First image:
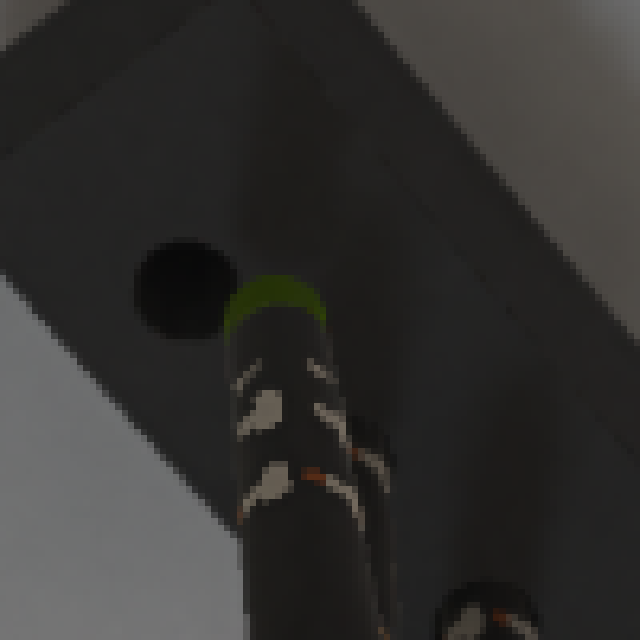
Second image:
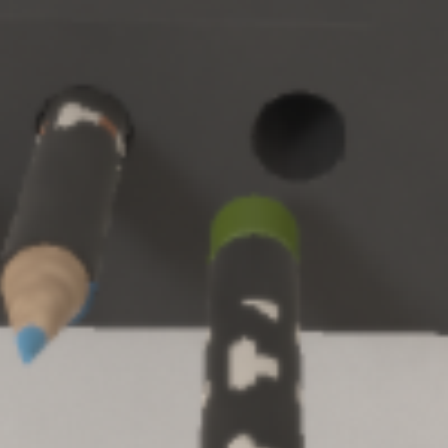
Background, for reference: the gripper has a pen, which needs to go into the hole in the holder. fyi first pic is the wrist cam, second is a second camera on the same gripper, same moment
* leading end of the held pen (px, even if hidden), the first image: [275, 317]
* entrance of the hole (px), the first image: [186, 291]
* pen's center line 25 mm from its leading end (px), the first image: [288, 428]
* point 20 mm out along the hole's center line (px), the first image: [177, 384]
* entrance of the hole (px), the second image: [299, 137]
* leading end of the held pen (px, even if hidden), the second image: [254, 230]
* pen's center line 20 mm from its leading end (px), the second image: [253, 340]
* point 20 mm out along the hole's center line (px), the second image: [299, 220]
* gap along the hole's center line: 7.7 mm
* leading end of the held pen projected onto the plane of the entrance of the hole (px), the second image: [255, 198]
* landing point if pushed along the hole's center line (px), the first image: [275, 283]
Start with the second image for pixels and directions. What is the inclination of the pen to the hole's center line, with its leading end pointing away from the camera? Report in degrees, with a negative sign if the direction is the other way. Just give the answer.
-4
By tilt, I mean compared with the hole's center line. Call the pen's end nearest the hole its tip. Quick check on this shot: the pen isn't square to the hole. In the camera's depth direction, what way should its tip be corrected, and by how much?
Away from the camera, 4°
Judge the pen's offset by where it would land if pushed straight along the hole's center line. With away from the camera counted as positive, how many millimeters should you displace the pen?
-6.3 mm
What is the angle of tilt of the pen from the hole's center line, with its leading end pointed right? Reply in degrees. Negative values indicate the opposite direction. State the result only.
-1
